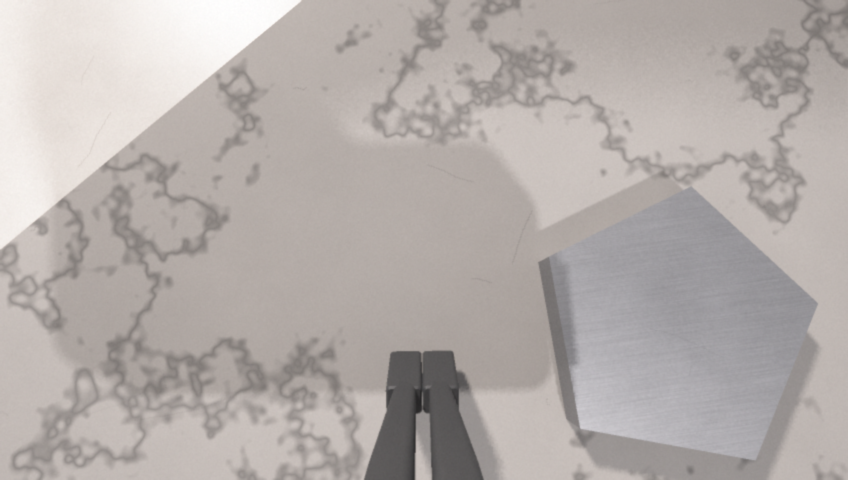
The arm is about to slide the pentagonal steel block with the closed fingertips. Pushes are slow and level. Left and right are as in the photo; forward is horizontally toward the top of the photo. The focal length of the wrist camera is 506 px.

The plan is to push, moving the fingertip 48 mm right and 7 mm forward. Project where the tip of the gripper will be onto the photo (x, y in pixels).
(591, 335)

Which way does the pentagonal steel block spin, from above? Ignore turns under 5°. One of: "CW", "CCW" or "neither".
neither

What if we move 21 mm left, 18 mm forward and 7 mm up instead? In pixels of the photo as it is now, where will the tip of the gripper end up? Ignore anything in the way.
(343, 296)

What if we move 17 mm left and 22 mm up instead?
(350, 369)

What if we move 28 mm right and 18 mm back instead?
(523, 431)
